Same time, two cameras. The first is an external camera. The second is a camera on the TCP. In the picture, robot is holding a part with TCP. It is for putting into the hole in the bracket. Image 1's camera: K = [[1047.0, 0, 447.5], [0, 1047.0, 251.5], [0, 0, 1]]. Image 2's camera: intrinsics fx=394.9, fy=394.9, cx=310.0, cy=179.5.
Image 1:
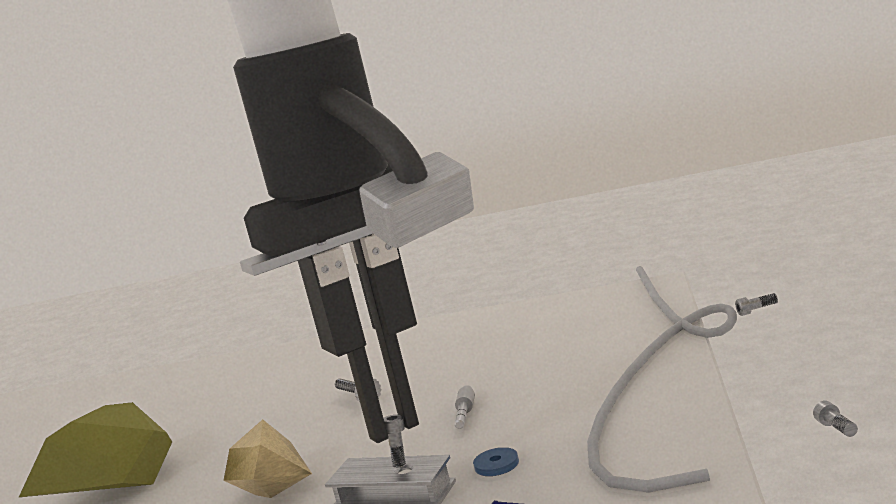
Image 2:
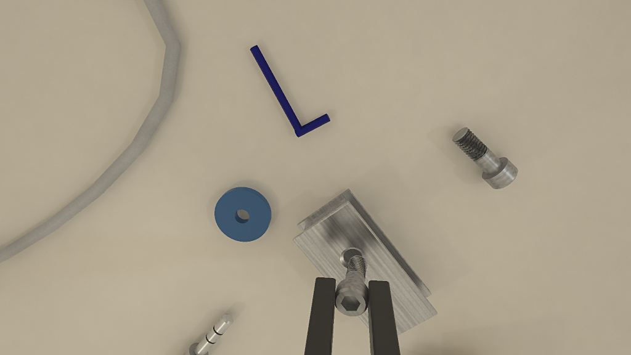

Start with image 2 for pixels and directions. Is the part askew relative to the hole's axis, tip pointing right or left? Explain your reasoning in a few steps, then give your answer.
Tip at (358, 263)
20 mm back along its center line: (353, 290)
If it were straight, that would be at (358, 290)
The difference has a component of 5.8 px left
At about 2.65 px/mm, that's 5.8 / 2.65 = 2.2 mm
Its rear end leans asin(2.2 / 20) = 6° that way, so its tip points right
Final answer: Right
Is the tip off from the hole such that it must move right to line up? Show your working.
Tip at (358, 263), hole at (352, 258)
Gap along the axis ≈ 3.8 mm
Pushed straight in, it lands at (357, 258)
Its miss has a component of 5.2 px right
Scale that way ≈ 2.31 px/mm
Offset = 5.2 / 2.31 = 2.3 mm
Final answer: No
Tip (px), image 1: (399, 465)
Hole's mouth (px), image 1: (404, 469)
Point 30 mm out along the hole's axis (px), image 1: (391, 421)
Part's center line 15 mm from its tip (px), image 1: (395, 440)
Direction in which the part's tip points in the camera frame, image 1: [0.13, 0.97, 0.20]
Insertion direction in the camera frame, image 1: [0.22, 0.94, 0.25]
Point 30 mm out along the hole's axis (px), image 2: (352, 300)
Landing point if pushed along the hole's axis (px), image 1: (400, 471)
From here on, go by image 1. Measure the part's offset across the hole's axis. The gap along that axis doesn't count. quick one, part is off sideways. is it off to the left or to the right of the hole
to the left
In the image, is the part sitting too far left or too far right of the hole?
Left
